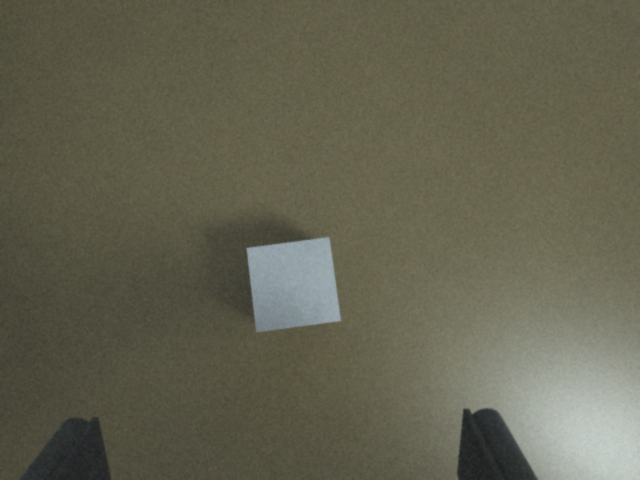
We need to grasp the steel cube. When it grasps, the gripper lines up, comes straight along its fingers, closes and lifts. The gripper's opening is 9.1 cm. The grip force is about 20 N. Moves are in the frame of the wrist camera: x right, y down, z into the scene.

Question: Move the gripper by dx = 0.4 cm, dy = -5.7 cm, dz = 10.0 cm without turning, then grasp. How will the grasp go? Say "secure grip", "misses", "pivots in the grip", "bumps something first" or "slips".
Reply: secure grip

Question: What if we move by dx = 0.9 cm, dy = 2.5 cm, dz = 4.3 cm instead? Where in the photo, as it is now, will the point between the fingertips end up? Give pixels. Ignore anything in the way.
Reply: [319, 459]

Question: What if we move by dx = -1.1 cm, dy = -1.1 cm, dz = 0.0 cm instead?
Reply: [241, 401]

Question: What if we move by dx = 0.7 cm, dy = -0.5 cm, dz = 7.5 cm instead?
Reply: [314, 351]
